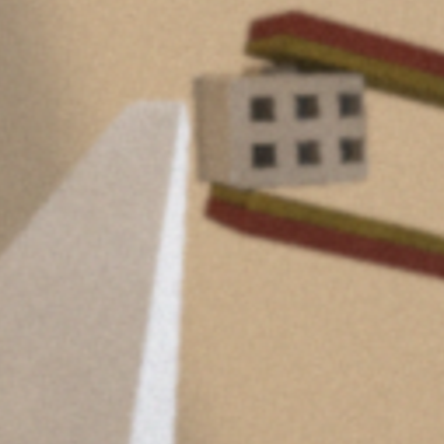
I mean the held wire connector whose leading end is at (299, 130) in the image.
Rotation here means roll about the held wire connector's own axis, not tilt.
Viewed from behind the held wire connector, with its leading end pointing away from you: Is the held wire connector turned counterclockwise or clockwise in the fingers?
clockwise

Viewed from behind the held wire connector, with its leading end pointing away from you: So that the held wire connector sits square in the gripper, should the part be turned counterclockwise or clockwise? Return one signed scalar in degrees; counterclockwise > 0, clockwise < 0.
17

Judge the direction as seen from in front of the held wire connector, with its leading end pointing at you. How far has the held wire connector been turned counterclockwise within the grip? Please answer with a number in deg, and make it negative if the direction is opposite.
17

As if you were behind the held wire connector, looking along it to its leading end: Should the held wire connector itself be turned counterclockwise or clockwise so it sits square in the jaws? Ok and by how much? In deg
counterclockwise, 17 degrees
